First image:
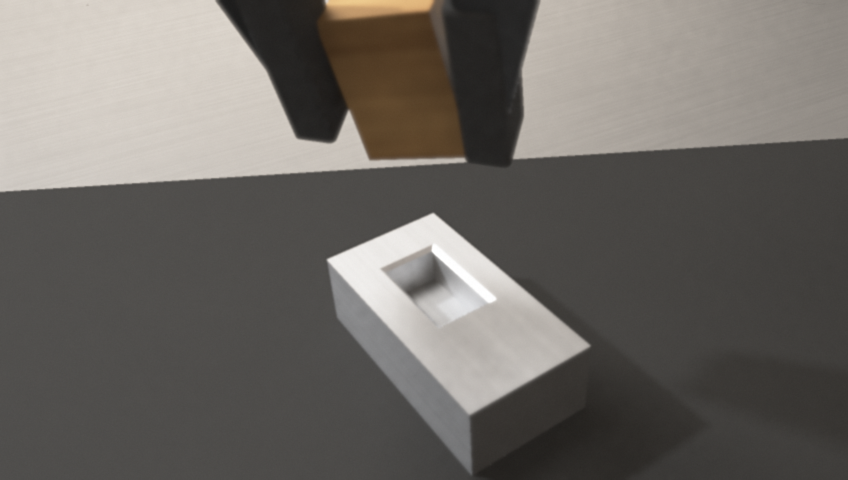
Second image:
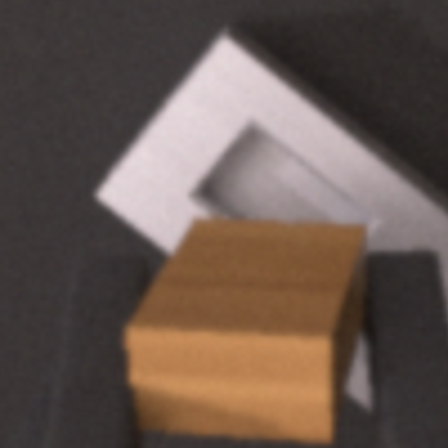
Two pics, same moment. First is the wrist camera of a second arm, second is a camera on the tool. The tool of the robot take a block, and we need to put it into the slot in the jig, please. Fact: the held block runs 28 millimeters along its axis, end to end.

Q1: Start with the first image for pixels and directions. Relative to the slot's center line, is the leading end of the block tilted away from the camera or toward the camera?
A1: Away
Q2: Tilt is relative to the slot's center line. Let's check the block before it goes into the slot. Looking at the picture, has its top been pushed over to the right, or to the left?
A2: Left
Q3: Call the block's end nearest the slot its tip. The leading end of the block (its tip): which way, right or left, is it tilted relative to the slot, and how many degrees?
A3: Right, 11.7°
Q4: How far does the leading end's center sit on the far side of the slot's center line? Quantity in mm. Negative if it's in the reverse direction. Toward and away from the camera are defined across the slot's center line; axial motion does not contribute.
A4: 1.2
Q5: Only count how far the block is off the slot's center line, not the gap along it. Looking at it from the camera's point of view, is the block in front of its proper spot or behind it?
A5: behind
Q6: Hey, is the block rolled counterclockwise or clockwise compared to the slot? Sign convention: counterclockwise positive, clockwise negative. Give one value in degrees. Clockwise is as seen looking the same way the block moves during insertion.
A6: 39.6
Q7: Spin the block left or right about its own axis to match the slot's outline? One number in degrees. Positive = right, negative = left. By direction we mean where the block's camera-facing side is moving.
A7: -39.6
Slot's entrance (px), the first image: [435, 283]
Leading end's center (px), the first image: [427, 140]
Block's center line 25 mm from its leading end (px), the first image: [386, 15]
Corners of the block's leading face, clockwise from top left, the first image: [387, 123], [485, 119], [471, 158], [369, 160]
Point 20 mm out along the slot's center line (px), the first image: [430, 202]
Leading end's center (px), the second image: [280, 265]
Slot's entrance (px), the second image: [284, 208]
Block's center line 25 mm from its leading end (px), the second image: [236, 370]
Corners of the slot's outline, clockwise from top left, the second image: [252, 127], [371, 222], [315, 289], [196, 195]
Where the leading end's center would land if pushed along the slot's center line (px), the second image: [282, 200]
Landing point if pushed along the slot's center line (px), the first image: [436, 279]
